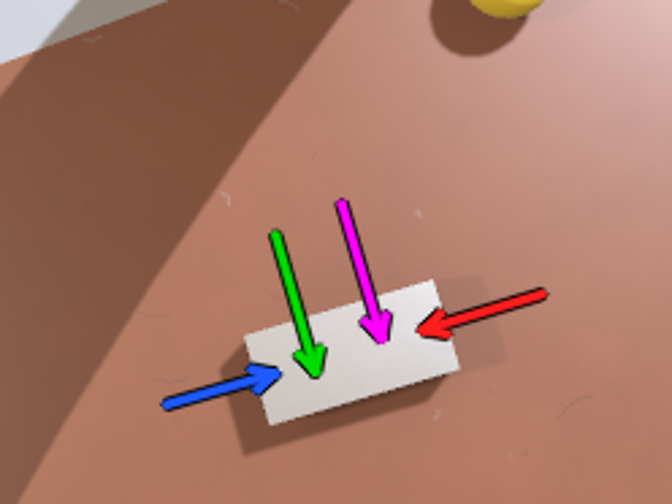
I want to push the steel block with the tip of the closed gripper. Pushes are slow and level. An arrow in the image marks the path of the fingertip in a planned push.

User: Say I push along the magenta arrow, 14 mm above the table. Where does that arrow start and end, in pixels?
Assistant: From [341, 203] to [381, 338]

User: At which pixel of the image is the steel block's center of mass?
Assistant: [352, 351]

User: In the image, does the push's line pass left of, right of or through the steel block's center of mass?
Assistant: Right of it

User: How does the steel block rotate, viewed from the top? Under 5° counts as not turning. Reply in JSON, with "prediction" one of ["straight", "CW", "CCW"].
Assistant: {"prediction": "CW"}
